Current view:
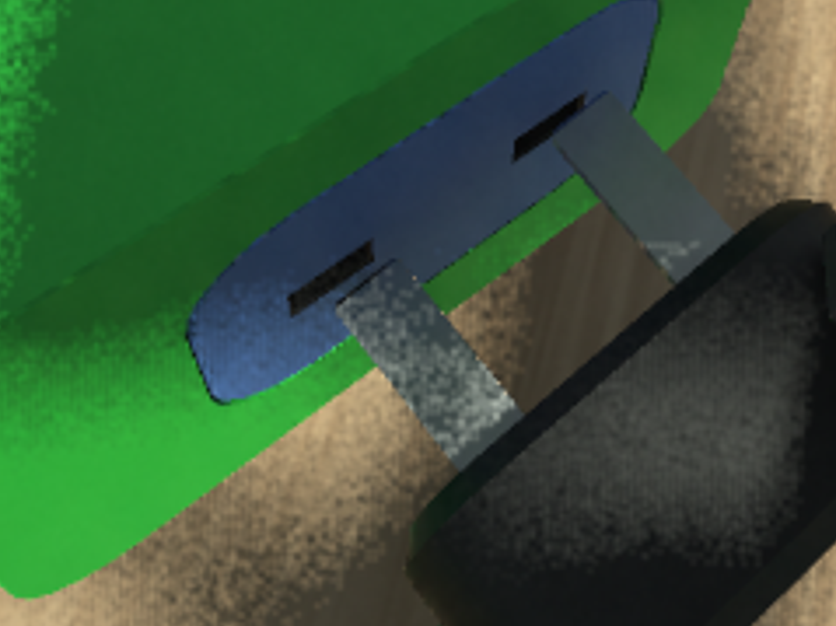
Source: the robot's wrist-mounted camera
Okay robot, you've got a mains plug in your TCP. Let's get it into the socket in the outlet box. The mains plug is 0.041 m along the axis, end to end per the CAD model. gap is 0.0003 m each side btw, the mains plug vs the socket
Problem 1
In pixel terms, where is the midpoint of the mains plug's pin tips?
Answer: (476, 197)

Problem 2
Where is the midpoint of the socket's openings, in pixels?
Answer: (445, 199)

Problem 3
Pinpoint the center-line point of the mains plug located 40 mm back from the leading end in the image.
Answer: (786, 572)

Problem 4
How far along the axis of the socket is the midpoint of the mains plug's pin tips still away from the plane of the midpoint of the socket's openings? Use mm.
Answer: 1.8 mm

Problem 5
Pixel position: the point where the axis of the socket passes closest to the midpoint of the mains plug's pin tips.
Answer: (457, 215)

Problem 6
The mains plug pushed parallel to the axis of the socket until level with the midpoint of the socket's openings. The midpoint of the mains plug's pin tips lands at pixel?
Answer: (463, 182)

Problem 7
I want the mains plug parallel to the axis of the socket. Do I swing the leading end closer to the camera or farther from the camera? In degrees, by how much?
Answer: 0°

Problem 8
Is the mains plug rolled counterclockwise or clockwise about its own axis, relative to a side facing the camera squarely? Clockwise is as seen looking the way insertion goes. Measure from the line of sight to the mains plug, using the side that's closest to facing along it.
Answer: clockwise

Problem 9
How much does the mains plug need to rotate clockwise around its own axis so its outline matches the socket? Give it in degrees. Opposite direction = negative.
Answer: 12

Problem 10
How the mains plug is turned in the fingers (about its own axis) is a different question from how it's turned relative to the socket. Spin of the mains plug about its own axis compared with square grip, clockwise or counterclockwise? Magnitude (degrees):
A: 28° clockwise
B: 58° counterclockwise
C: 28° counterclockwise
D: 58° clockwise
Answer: A

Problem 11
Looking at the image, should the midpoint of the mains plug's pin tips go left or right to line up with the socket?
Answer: left

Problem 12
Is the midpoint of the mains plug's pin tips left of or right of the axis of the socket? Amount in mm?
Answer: right, 2.1 mm
